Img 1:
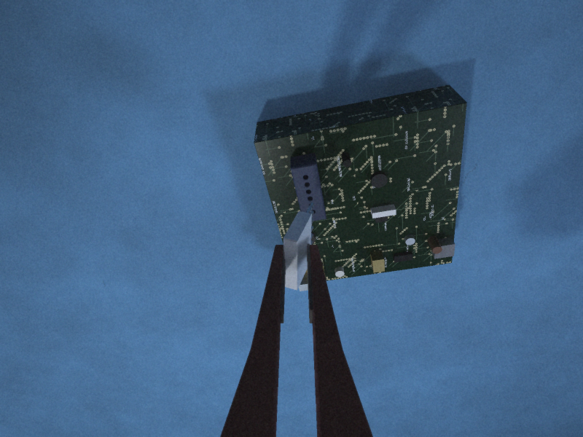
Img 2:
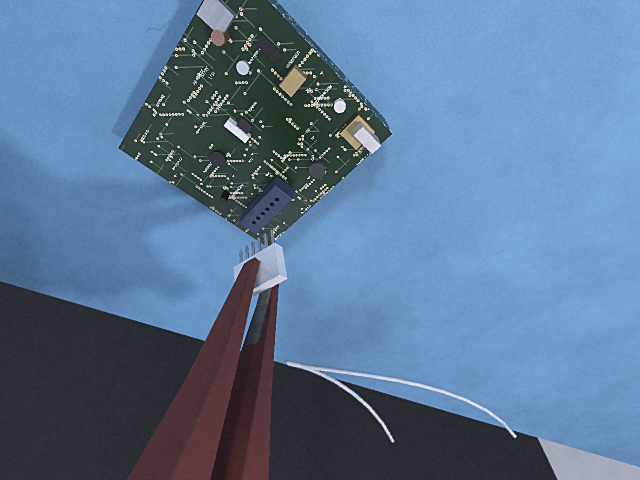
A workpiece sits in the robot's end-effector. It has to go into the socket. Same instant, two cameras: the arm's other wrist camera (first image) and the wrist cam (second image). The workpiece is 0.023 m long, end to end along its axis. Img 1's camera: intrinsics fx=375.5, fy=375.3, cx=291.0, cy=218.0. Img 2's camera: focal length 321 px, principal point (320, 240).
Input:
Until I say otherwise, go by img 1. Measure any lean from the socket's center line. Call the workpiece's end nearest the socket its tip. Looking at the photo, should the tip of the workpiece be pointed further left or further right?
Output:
It should be pointed further left.
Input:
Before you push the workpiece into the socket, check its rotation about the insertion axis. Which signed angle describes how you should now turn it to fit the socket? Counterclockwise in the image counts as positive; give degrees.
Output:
+11°
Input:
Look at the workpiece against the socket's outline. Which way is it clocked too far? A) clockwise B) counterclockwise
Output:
A
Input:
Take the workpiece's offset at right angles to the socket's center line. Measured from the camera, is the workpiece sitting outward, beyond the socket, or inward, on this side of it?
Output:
Inward
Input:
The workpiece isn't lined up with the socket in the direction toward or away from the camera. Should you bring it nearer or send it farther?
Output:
Farther
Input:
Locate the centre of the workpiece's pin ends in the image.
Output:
(311, 223)
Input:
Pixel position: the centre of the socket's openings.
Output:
(309, 195)
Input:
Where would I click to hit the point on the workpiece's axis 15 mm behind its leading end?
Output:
(298, 250)
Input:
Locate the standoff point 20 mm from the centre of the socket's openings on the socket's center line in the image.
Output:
(312, 226)
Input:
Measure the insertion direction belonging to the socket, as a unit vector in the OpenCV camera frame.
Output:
[-0.01, -0.62, 0.78]
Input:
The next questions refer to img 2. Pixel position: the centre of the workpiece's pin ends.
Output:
(255, 240)
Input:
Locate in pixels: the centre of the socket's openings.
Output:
(264, 211)
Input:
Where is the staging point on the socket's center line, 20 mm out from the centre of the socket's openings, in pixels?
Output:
(258, 238)
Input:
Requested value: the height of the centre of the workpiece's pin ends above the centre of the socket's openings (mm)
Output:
20
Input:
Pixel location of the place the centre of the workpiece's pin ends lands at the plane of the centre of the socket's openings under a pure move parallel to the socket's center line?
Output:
(262, 213)
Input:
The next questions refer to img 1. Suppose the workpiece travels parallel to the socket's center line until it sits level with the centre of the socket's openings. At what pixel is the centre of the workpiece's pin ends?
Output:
(309, 192)
